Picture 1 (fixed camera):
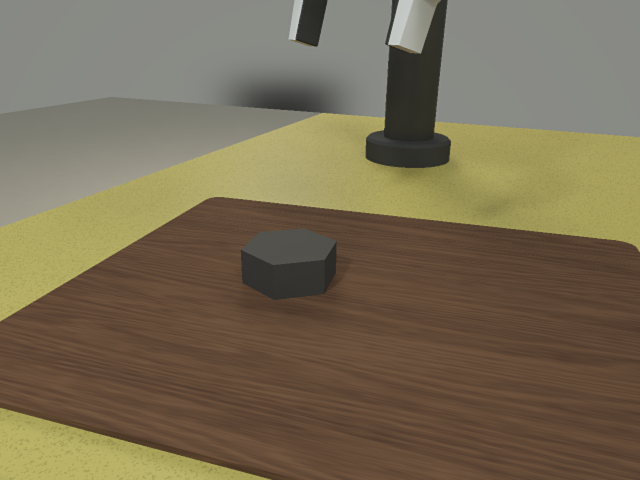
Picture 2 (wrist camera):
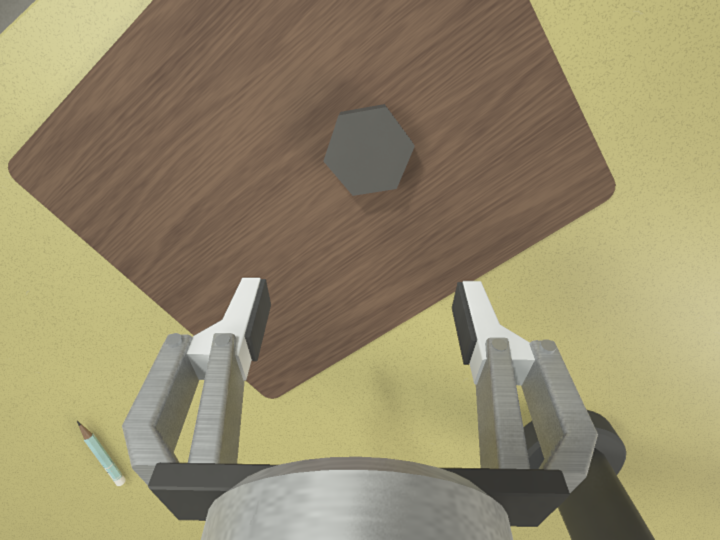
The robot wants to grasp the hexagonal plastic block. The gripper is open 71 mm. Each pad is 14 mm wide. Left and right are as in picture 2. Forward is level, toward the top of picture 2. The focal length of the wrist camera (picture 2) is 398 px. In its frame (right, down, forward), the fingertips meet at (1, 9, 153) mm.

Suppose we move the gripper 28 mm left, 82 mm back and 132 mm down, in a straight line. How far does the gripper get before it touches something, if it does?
About 143 mm

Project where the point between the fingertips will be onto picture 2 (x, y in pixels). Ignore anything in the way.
(326, 297)

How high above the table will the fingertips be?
-12 mm

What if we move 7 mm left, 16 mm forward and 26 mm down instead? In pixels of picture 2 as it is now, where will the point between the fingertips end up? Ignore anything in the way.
(345, 229)

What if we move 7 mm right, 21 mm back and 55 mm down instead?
(375, 274)

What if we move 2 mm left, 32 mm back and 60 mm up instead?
(352, 496)

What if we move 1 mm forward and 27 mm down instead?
(361, 259)
